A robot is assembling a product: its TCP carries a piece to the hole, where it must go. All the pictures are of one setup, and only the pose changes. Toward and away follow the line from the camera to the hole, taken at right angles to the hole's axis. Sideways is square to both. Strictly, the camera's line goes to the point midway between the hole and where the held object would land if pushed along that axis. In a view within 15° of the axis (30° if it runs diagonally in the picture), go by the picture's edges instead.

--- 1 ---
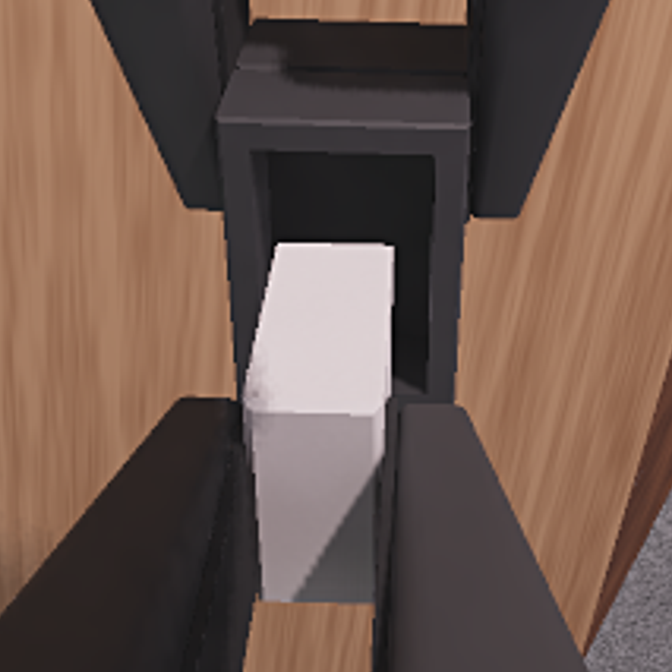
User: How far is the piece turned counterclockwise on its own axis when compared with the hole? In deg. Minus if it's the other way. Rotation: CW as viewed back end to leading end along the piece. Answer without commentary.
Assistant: 0

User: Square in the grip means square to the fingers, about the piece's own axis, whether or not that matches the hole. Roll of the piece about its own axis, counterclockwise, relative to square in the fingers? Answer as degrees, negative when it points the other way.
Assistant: 0
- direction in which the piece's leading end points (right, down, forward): [0.01, -0.55, 0.83]

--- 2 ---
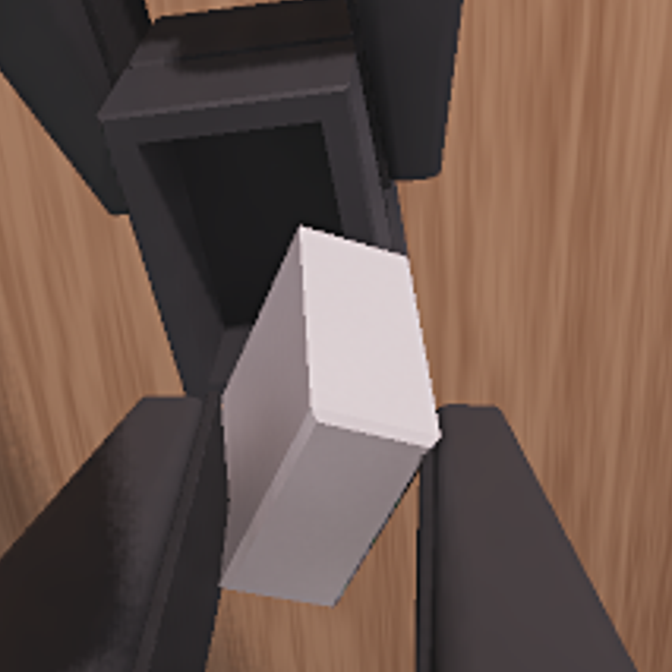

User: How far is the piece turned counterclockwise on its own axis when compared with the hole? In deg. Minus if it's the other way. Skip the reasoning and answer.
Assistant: -32

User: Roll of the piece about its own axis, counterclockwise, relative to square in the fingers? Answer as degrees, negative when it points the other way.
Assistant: -23
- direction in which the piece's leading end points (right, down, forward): [-0.12, -0.63, 0.77]

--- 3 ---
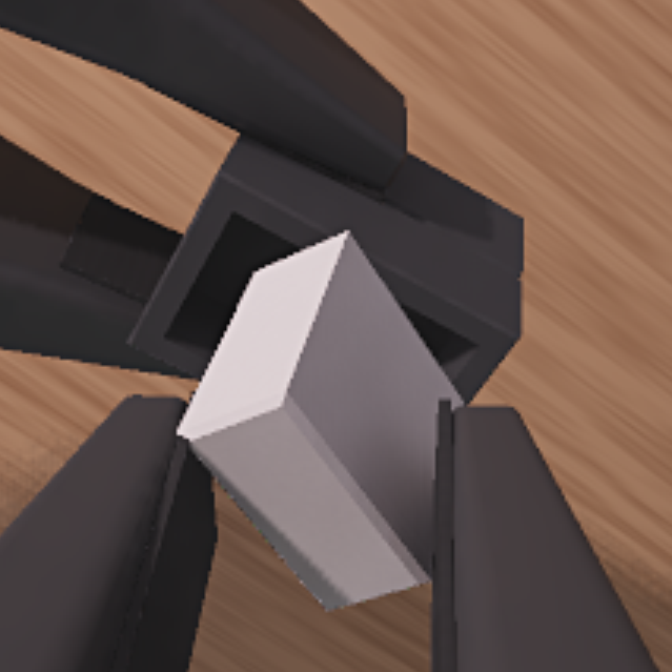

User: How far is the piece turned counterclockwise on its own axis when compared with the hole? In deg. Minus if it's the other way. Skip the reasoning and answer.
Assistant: -30

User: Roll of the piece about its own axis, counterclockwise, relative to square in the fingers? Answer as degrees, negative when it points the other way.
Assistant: 32
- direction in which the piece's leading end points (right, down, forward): [0.15, -0.57, 0.81]

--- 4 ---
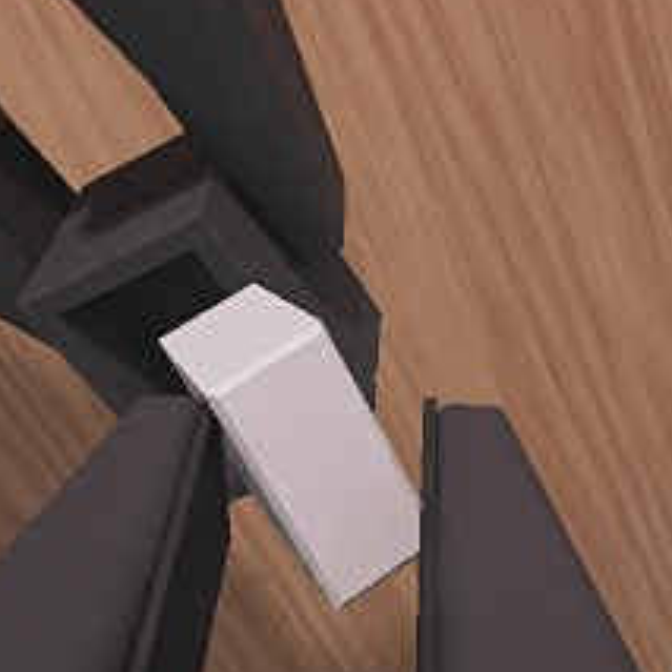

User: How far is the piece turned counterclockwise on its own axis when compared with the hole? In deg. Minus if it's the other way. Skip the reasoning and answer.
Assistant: -5

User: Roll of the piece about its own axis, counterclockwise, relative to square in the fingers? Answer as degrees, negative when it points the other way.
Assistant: 30
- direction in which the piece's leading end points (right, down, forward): [-0.36, -0.15, 0.92]

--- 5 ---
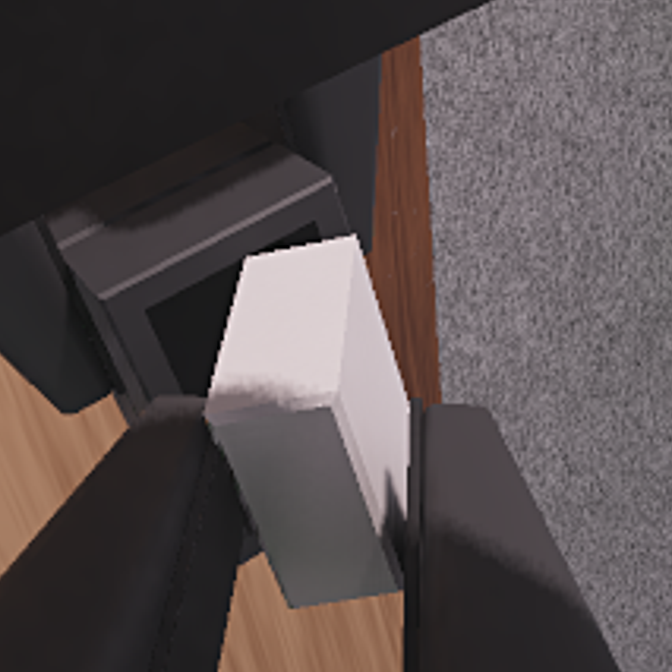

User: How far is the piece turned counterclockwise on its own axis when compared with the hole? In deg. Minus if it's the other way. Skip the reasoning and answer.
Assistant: 0

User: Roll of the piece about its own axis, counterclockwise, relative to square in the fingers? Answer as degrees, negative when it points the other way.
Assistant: 15
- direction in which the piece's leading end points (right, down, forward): [0.01, -0.55, 0.83]

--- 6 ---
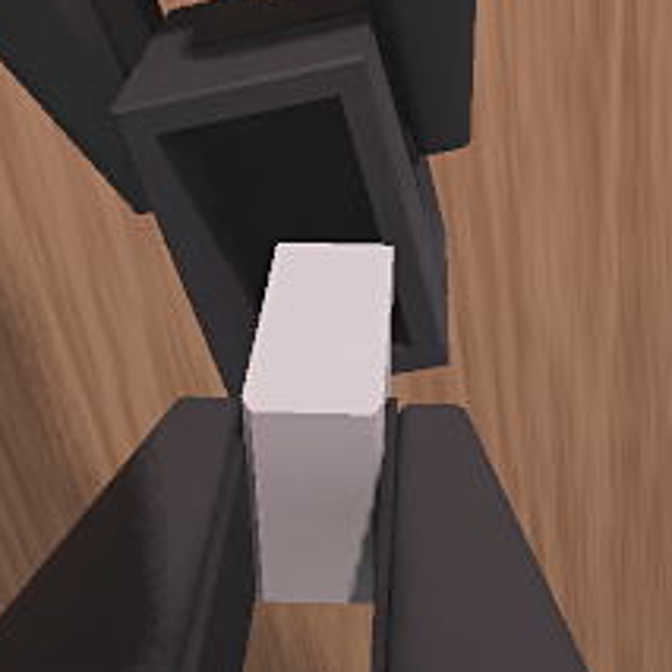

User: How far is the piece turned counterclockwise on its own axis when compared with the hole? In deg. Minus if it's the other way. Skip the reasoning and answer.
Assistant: -15

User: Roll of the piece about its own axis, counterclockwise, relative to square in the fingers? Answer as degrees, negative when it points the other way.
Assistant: 0
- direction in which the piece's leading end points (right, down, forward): [0.01, -0.55, 0.83]

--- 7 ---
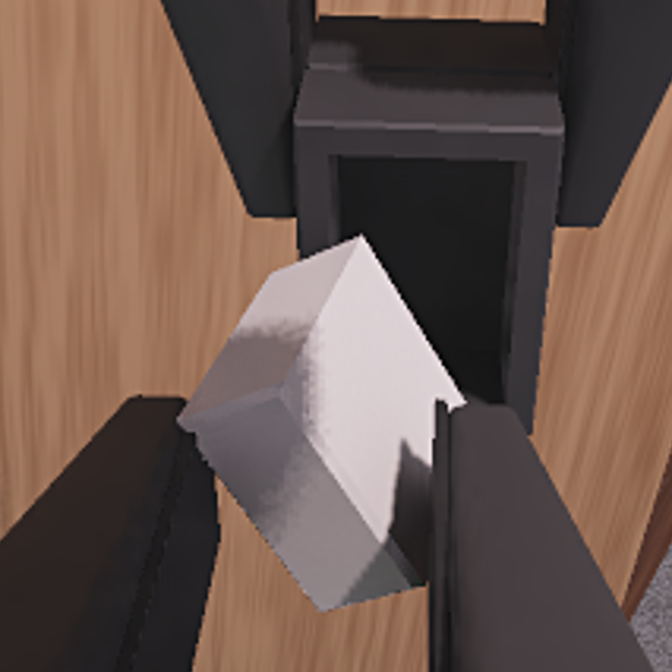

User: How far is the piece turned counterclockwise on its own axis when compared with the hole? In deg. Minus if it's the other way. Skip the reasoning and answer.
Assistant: 31

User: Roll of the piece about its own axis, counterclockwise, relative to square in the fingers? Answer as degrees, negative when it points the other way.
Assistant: 31
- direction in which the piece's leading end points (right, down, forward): [0.21, -0.53, 0.82]

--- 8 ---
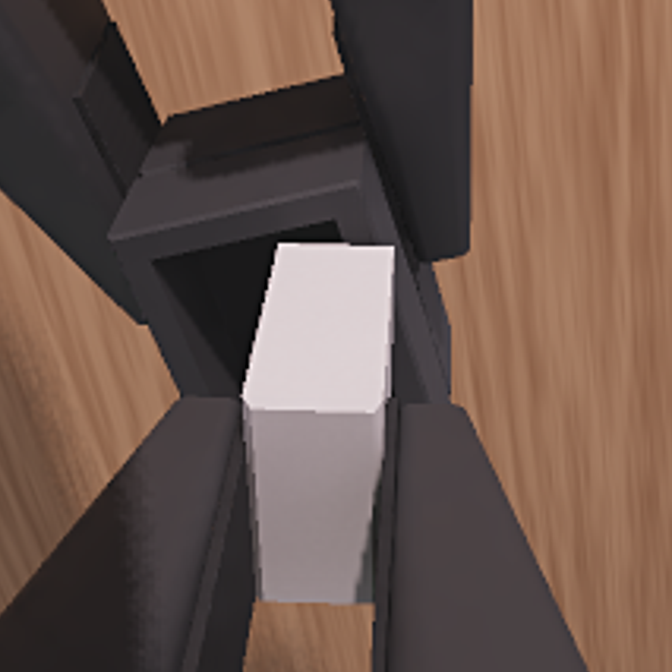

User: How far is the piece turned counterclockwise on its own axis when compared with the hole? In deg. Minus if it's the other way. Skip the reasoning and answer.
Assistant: -16

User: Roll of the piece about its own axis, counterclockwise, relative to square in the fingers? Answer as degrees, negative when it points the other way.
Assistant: 0
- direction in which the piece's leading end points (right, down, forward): [0.01, -0.54, 0.84]
